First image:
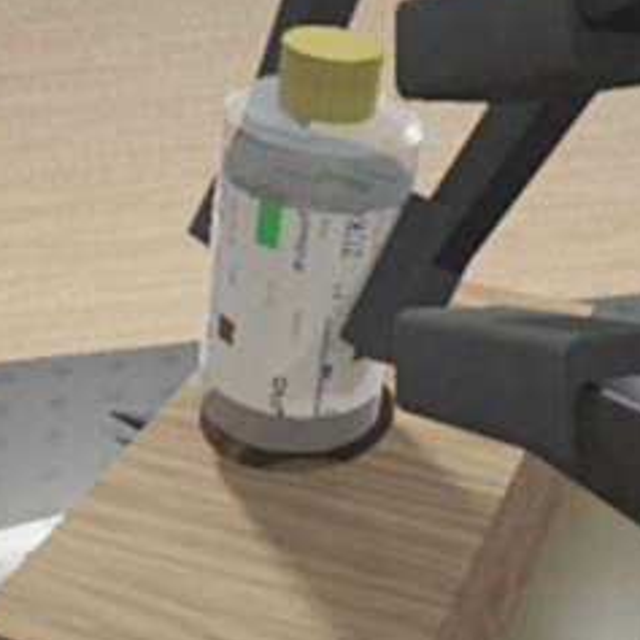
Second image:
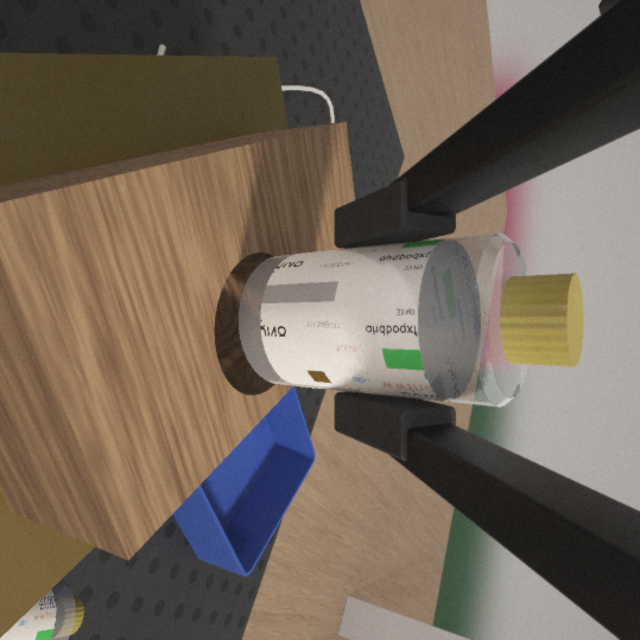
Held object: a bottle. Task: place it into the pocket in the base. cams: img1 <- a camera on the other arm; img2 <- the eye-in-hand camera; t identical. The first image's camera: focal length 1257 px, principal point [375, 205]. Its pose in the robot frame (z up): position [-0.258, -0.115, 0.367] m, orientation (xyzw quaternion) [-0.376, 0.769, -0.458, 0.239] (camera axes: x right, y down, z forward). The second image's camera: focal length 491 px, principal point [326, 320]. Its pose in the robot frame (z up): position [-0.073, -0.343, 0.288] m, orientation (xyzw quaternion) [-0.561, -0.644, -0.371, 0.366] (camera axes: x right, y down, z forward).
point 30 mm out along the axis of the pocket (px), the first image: [289, 285]
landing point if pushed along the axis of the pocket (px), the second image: [269, 319]
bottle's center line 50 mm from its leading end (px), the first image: [316, 181]

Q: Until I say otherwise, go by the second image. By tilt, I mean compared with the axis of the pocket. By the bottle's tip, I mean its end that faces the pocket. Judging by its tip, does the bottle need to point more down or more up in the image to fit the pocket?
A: up

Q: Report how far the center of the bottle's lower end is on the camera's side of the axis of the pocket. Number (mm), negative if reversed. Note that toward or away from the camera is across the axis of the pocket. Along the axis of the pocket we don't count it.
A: -3.5

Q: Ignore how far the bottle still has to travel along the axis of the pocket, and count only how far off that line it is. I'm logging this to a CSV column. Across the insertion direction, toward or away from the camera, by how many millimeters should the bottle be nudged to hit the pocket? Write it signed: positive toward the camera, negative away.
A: 3.5
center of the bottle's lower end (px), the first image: [287, 404]
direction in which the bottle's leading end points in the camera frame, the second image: [-0.81, 0.00, 0.59]
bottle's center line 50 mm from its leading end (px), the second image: [444, 320]
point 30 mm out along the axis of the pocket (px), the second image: [357, 332]
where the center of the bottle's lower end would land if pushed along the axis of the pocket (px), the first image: [288, 419]

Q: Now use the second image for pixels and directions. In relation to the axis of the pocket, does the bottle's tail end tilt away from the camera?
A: no
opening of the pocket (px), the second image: [261, 324]
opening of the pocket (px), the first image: [297, 409]
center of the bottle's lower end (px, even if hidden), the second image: [280, 320]

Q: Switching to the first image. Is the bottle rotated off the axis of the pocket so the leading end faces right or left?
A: left

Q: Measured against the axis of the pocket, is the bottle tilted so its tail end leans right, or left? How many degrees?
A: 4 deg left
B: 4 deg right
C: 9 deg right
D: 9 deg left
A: C
